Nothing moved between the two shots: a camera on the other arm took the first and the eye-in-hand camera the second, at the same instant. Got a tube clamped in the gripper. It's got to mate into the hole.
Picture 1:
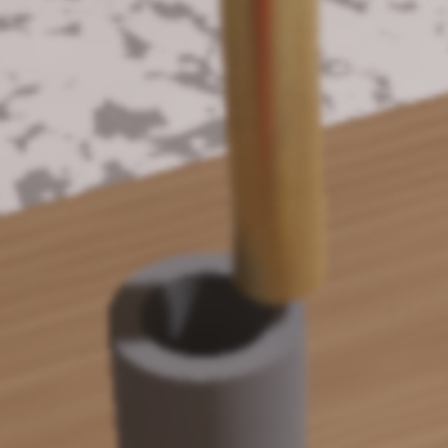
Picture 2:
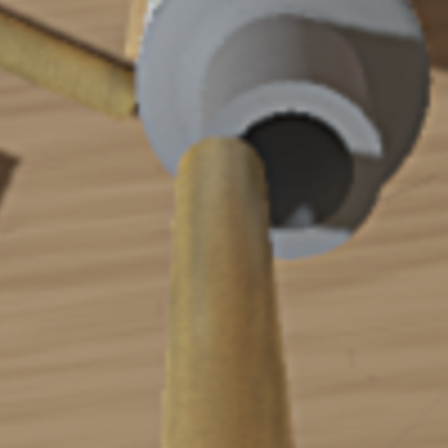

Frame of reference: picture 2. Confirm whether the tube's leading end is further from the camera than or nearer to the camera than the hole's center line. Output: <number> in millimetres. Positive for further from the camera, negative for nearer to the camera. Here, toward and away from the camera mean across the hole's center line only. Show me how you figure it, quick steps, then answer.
Picture 2: leading end at x=220, y=178, hole at x=290, y=171
Picture 1: leading end at x=278, y=272, hole at x=206, y=314
Let g be the gap along the axis, d the offset away from picture 2's camera, and s the offset to the right in picture 2
s ≈ -7.6 mm
In picture 2 it looks 0.2 mm out along the axis: 0.32 g + 0.95 d + 0.06 s = 0.2
In picture 1 it looks 3.9 mm out along the axis: 0.77 g + 0.62 d - 0.15 s = 3.9
Solving: g = 4.2 mm, d = -0.7 mm
Answer: -0.7
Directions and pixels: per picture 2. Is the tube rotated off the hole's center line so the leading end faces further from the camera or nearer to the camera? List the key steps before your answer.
Leading end at x=220, y=178
50 mm back along its center line: x=225, y=350
If it were straight, that would be at x=213, y=374
The difference has a component of 23.0 px nearer to the camera
At about 11.26 px/mm, that's 23.0 / 11.26 = 2.0 mm
Its back end leans asin(2.0 / 50) = 2° that way, so its leading end points further from the camera
Answer: Further
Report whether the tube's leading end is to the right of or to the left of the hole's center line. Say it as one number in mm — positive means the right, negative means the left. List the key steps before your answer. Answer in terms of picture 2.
Leading end at x=220, y=178, hole at x=290, y=171
Gap along the axis ≈ 4.3 mm
Pushed straight in, it lands at x=220, y=166
Its miss has a component of 69.5 px to the left
Scale that way ≈ 9.15 px/mm
Offset = 69.5 / 9.15 = 7.6 mm
Answer: -7.6
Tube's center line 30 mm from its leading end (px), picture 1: x=269, y=32
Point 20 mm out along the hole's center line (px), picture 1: x=198, y=156
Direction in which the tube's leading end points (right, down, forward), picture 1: [0.00, 0.72, 0.70]
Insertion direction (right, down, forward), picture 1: [-0.01, 0.75, 0.67]
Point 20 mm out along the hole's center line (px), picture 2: x=295, y=235
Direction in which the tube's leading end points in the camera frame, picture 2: [-0.02, -0.28, 0.96]
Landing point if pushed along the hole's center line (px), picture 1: x=279, y=304
